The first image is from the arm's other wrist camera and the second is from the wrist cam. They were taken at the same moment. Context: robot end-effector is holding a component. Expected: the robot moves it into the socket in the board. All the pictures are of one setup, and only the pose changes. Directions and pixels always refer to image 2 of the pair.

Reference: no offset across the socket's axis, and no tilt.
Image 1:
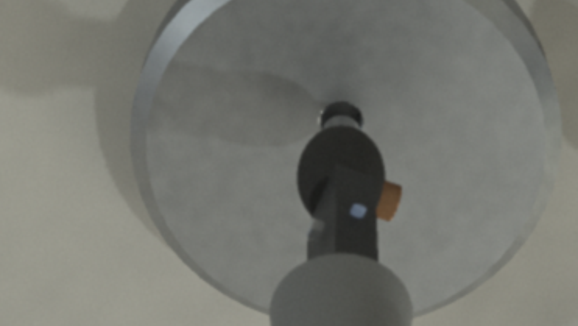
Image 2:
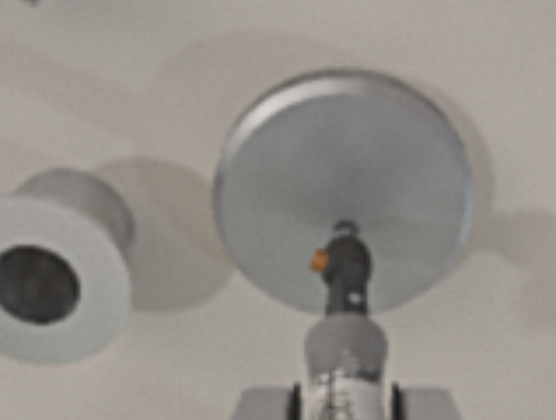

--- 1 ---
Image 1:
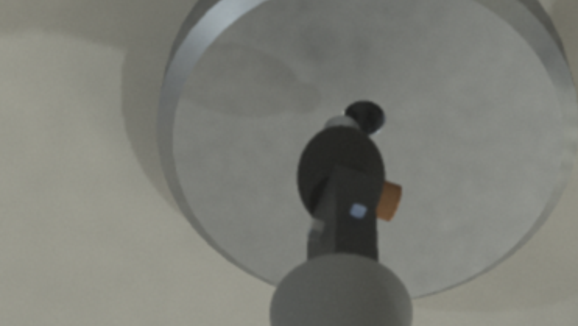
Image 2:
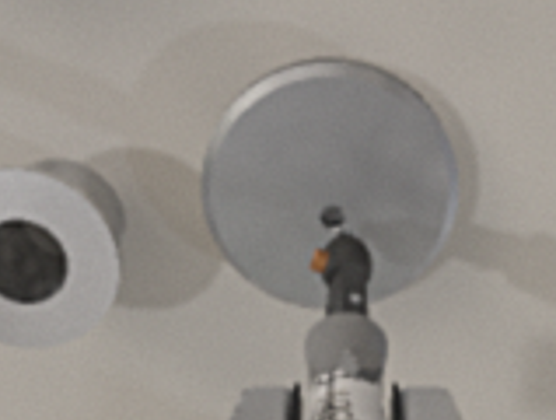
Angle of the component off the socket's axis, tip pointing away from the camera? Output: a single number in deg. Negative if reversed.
-7
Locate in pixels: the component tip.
(346, 237)
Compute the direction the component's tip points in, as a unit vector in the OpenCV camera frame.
[0.00, -0.45, 0.89]
